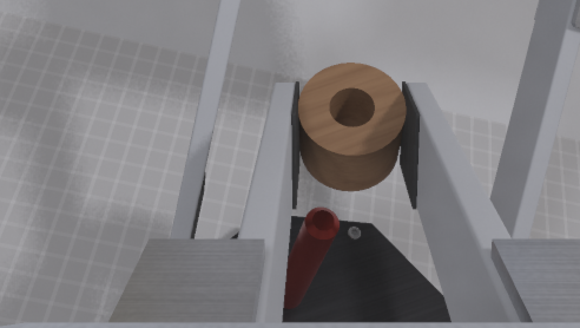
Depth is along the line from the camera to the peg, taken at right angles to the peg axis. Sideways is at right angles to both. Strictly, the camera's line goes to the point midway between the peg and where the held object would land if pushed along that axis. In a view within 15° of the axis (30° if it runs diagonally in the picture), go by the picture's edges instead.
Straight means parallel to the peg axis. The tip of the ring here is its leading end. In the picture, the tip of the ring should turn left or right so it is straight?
left

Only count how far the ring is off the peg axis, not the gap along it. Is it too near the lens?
No

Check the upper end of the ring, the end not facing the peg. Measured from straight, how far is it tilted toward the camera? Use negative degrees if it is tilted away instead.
6.8°

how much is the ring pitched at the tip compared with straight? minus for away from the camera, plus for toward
-6.8°
